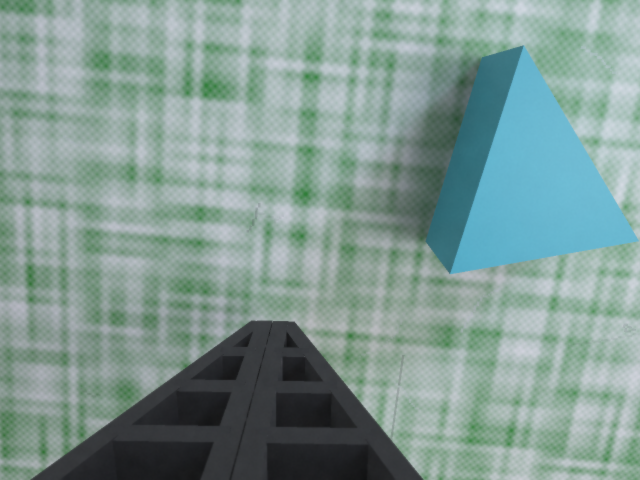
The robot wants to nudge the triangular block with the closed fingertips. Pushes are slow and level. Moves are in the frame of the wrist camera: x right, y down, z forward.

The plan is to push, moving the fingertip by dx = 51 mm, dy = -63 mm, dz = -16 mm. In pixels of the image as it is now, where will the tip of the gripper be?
[532, 21]

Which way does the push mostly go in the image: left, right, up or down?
up

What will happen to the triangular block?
It slides, and turns clockwise by about 20° (seen from above).

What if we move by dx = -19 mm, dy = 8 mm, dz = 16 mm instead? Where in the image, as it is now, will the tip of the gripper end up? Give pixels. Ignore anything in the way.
[200, 355]

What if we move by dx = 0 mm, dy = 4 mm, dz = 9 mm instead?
[276, 347]

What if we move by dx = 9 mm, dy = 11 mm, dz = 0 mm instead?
[311, 384]

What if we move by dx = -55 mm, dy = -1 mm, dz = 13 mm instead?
[51, 321]
